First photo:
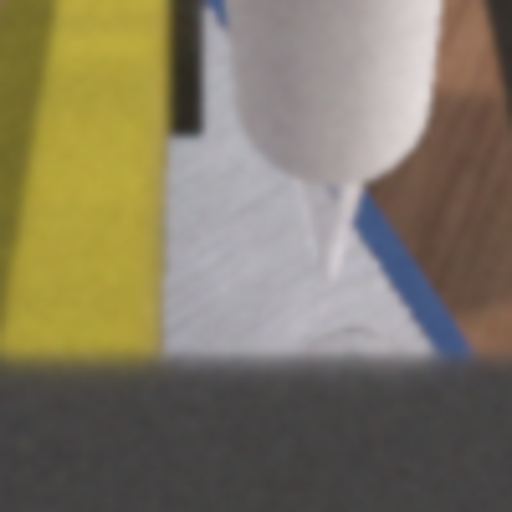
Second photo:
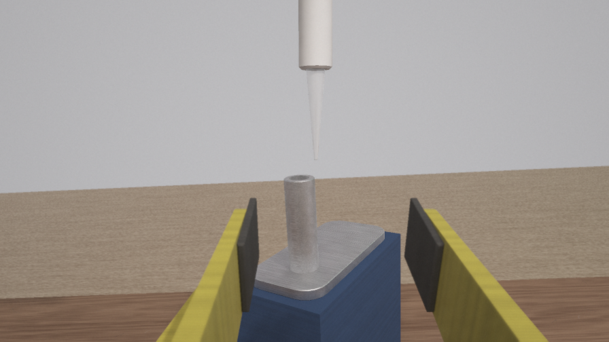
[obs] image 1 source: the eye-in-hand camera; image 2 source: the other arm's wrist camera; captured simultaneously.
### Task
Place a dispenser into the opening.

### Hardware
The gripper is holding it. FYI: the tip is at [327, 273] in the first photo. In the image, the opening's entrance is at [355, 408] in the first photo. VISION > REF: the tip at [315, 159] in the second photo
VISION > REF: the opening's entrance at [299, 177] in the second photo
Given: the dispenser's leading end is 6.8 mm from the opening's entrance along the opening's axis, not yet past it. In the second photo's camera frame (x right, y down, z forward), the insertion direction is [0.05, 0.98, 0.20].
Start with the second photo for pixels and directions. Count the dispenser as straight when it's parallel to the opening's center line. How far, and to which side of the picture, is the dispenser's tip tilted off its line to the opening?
3° to the left

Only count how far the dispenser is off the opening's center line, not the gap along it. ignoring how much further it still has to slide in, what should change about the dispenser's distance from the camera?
make it closer
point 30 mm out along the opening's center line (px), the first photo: [374, 327]
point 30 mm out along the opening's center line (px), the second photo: [295, 110]
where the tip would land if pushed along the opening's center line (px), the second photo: [316, 173]
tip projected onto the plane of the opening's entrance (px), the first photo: [324, 292]

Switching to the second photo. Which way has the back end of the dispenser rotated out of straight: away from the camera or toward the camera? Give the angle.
Away from the camera, 3°

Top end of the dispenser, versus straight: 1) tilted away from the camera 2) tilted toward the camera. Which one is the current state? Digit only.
1
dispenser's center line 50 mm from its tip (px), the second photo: [315, 47]
